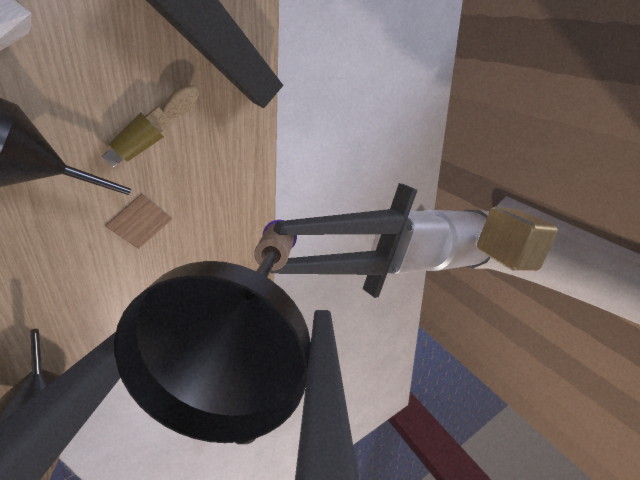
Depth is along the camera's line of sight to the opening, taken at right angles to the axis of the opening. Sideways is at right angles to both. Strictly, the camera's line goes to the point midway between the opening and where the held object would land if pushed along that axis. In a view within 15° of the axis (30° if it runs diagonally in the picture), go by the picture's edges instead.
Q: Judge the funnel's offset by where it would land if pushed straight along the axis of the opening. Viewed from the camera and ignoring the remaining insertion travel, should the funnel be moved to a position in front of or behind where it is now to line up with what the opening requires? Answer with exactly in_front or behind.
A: behind

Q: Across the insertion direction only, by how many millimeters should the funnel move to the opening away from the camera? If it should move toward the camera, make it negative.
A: +4.8 mm

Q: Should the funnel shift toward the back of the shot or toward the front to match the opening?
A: Toward the back

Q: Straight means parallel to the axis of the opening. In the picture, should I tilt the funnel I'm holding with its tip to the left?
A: Yes

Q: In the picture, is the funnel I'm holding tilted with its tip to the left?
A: No

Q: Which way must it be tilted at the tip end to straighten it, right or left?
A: left
